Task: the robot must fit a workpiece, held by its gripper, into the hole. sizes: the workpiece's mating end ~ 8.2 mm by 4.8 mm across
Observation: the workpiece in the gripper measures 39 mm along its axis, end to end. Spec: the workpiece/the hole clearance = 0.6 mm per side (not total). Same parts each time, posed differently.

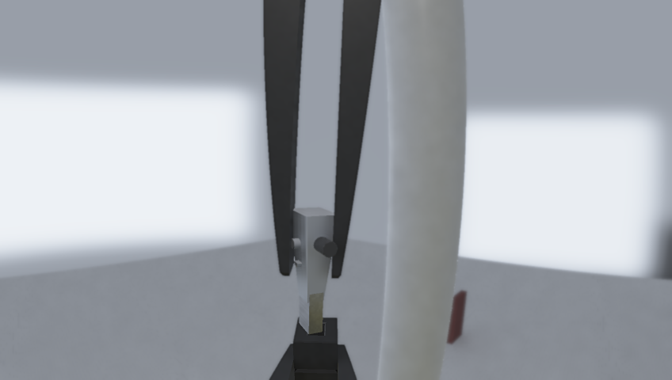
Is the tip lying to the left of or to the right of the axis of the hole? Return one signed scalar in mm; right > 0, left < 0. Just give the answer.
-2.1

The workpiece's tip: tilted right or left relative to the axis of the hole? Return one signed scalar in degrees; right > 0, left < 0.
-2

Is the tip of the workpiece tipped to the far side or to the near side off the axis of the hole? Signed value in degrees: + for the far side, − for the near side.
-1

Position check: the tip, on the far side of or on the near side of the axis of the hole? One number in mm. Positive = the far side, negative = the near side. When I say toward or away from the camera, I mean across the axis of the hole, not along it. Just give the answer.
-14.0

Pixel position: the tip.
[310, 327]

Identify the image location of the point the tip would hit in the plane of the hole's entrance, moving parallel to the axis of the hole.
[310, 348]

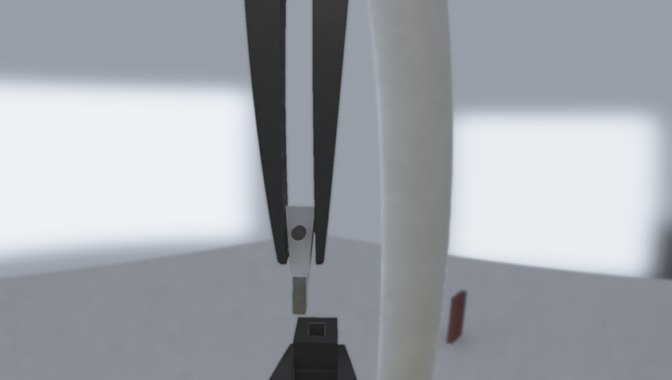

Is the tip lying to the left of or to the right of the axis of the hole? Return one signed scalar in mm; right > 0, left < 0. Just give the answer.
-6.0

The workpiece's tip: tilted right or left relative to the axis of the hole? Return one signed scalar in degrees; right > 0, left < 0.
-2

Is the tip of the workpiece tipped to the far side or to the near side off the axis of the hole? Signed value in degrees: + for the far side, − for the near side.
-8

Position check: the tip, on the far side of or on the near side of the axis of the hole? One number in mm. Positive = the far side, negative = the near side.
1.8

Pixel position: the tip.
[300, 311]

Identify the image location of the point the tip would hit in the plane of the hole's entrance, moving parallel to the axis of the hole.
[300, 326]

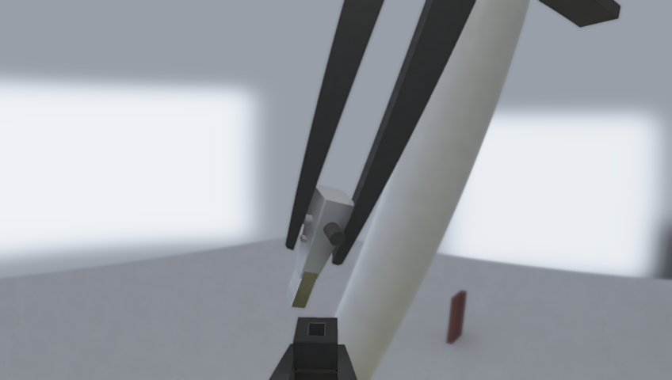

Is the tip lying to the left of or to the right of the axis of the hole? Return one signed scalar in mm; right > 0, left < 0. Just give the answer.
-7.2

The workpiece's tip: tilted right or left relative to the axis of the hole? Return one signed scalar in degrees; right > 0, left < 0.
-19

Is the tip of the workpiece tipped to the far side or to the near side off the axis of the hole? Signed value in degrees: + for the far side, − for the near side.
9

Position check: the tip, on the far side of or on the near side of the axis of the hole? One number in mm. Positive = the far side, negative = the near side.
-8.7

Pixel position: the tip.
[295, 300]

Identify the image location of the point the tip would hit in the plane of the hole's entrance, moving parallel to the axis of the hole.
[296, 340]
